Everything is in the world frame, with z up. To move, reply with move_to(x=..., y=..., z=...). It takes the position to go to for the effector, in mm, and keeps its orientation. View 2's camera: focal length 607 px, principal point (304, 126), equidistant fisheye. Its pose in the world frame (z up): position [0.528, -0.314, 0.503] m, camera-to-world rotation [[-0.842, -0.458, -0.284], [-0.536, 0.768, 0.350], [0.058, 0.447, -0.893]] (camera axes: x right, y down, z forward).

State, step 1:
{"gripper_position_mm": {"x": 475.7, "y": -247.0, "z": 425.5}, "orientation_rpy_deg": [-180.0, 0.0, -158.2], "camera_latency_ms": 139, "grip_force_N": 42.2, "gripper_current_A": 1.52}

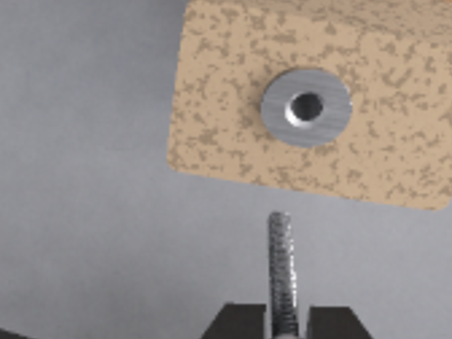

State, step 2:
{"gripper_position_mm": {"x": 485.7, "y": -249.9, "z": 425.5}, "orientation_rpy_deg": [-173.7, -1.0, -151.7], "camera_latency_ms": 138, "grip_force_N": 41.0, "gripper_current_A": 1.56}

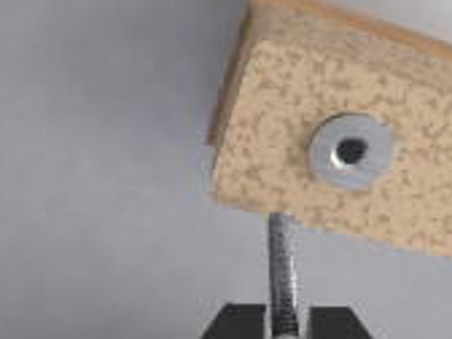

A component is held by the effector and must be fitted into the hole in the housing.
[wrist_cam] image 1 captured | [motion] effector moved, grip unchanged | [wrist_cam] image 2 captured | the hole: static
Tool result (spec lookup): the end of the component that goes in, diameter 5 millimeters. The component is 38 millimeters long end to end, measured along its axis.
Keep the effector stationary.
move_to(x=485.7, y=-249.9, z=425.5)
